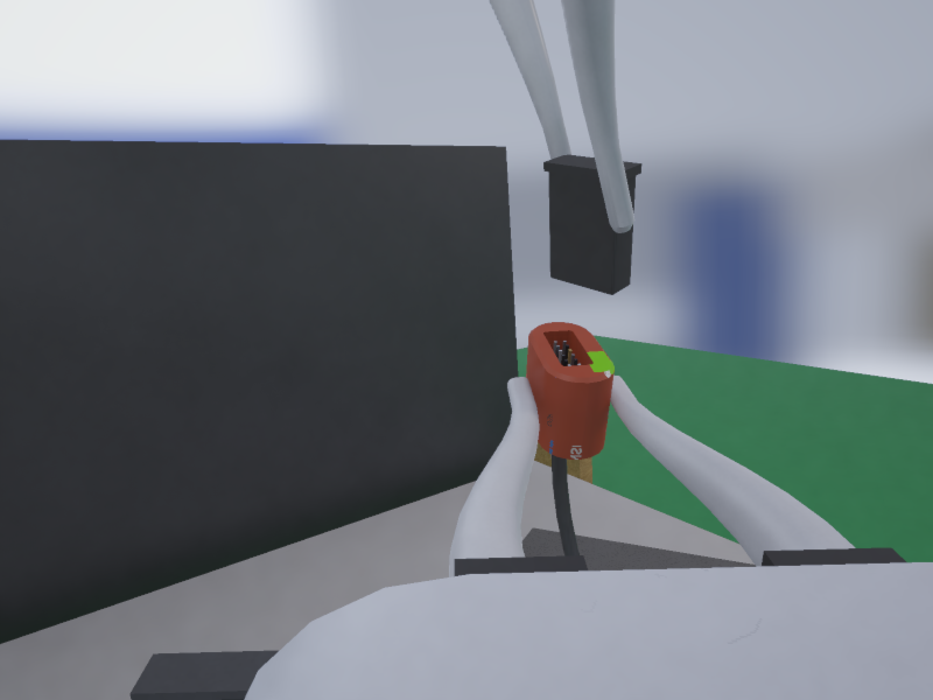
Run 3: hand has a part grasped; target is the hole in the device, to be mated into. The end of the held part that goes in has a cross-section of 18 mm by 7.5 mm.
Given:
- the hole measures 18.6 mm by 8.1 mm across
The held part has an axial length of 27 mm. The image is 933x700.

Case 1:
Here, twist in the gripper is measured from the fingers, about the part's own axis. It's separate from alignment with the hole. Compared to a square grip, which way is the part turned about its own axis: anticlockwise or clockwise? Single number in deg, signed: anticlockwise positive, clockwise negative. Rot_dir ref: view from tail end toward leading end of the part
28.4

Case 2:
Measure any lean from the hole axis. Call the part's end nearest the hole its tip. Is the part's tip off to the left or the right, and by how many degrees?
The right, 4.7°

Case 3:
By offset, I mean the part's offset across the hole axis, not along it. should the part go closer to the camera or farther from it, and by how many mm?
farther from the camera, 1.1 mm

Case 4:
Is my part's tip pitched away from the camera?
Yes.

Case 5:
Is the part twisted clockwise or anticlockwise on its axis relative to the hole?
Anticlockwise

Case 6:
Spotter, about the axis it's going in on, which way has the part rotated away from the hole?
Counterclockwise
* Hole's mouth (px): [567, 347]
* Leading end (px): [589, 281]
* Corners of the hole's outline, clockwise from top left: [542, 331], [572, 330], [594, 364], [562, 366]
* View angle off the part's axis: 66.3°
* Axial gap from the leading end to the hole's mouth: 18.5 mm
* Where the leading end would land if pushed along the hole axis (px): [581, 350]
